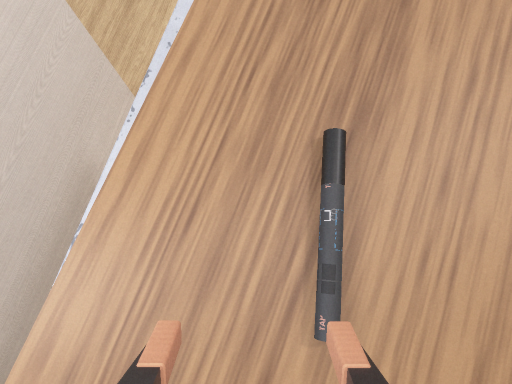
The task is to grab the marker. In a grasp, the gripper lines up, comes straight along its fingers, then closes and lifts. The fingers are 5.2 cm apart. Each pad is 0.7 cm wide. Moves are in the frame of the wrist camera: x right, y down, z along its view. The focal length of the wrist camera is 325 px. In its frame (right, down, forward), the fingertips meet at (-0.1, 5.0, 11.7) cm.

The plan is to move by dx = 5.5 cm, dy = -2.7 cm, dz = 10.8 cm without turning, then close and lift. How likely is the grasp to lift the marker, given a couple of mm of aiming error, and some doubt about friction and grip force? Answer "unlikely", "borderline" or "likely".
likely

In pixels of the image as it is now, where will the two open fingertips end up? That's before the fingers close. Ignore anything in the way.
(296, 225) and (371, 225)

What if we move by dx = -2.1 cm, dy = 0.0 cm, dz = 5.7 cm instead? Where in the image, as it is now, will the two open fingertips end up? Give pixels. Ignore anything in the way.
(166, 285) and (263, 286)

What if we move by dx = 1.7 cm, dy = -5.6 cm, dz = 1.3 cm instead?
(232, 178) and (361, 179)

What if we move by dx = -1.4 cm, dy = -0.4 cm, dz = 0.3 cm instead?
(145, 318) and (286, 319)
